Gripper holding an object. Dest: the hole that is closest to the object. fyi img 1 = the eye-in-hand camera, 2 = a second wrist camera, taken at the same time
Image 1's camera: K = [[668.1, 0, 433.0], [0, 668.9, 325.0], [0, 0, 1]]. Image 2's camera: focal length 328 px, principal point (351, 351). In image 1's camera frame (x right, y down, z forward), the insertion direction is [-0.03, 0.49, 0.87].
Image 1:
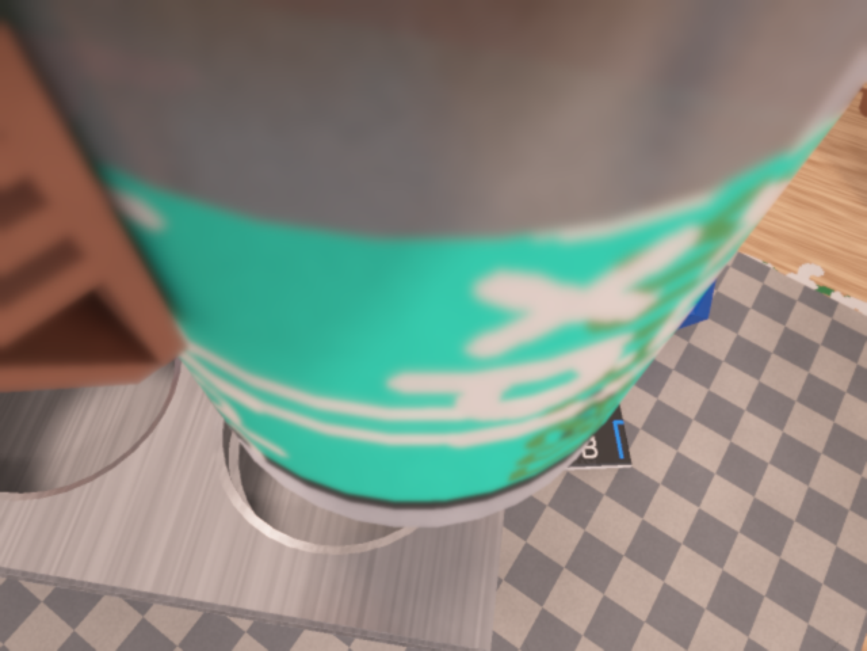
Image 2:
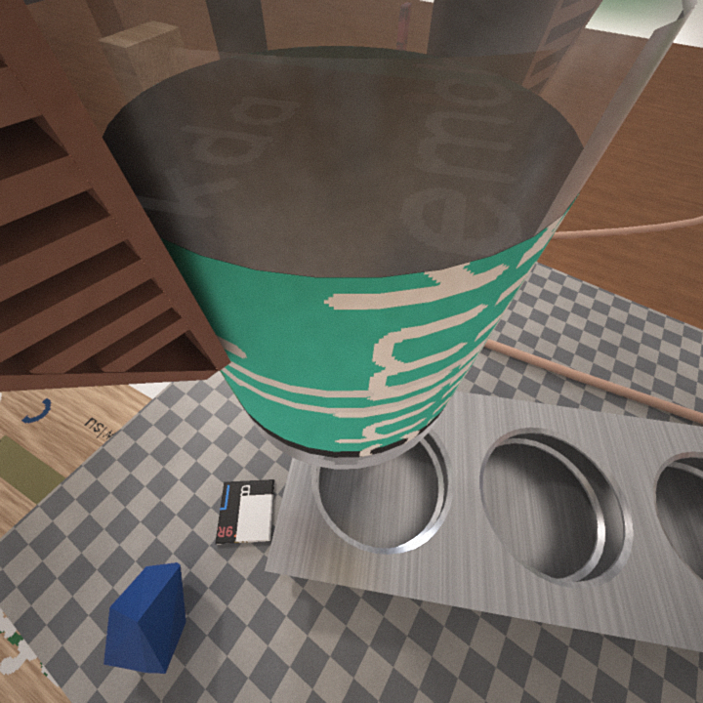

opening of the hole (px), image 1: (344, 419)
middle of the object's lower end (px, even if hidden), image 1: (416, 324)
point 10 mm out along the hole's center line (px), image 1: (340, 402)
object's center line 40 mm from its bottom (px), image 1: (421, 102)
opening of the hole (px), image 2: (382, 470)
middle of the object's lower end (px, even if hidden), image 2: (344, 366)
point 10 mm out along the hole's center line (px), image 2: (385, 465)
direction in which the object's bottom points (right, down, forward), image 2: [-0.02, 0.55, 0.83]
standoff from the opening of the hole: 68.0 mm
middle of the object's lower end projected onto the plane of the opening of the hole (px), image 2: (344, 441)
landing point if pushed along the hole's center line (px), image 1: (413, 472)
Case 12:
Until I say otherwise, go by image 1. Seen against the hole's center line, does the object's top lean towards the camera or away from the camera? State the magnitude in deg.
towards, 1 degree
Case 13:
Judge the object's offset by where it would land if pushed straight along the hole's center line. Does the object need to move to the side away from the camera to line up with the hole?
Yes
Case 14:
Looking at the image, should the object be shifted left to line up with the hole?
Yes
